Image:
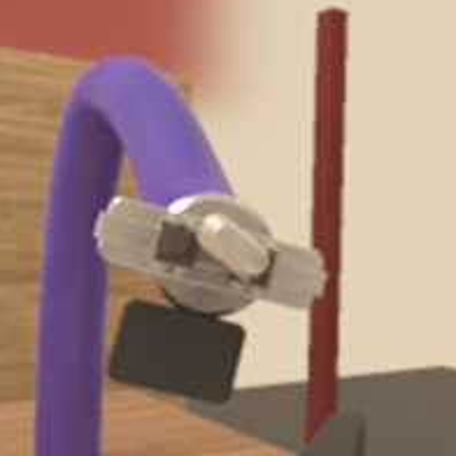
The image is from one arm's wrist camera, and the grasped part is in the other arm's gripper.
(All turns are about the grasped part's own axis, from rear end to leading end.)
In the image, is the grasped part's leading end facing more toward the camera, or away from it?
Toward
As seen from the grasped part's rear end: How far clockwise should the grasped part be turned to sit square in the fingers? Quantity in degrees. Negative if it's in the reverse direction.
24
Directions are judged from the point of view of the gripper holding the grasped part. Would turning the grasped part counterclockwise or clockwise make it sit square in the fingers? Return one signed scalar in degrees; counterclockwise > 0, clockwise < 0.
-24
